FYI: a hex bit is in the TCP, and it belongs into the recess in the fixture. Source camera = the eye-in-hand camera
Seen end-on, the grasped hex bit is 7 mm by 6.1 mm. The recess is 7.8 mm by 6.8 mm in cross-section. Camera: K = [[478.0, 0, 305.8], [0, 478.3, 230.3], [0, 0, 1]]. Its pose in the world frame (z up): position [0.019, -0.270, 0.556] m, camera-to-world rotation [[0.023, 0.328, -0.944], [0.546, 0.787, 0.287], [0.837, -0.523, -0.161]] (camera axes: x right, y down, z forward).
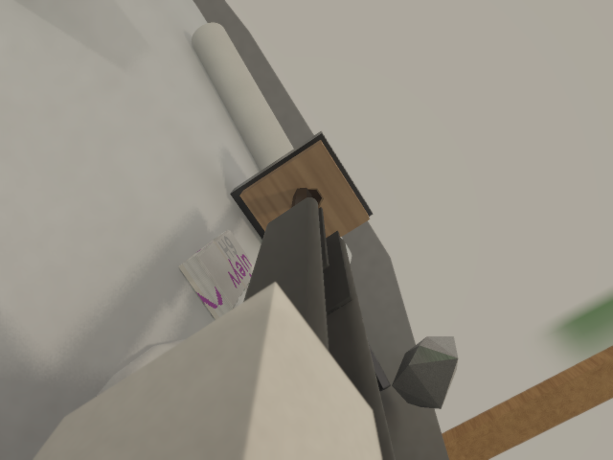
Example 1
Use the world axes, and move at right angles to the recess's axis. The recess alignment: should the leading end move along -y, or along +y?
+y
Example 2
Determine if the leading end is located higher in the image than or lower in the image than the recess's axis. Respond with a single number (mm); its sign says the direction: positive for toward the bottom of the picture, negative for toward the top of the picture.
-1
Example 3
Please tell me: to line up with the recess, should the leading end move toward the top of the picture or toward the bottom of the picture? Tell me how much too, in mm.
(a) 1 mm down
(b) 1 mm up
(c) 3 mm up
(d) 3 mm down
a
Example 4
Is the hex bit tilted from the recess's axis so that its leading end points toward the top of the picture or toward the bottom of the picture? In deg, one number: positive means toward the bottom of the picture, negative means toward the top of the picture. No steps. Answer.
0
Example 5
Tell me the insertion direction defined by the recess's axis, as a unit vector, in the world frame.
[-1.00, 0.05, 0.00]
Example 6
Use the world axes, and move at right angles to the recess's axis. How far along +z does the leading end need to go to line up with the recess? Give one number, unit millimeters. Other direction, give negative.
2
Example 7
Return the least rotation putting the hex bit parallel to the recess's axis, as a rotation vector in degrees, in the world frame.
[0, 0, 0]
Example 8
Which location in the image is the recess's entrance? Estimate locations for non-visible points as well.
(311, 199)
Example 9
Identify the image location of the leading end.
(302, 195)
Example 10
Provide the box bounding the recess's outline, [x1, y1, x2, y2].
[301, 189, 321, 208]
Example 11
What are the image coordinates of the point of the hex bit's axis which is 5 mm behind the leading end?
(302, 198)
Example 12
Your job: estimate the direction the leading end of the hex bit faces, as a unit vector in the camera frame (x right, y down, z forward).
[0.01, -0.28, 0.96]
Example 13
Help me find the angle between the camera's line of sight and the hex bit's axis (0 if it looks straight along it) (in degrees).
12
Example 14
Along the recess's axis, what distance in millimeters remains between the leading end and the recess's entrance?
Unclear from nearly end-on: about 0 to 11 mm. A side view would settle it.
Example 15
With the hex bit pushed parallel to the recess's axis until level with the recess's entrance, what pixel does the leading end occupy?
(302, 195)
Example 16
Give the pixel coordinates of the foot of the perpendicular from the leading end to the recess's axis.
(311, 199)
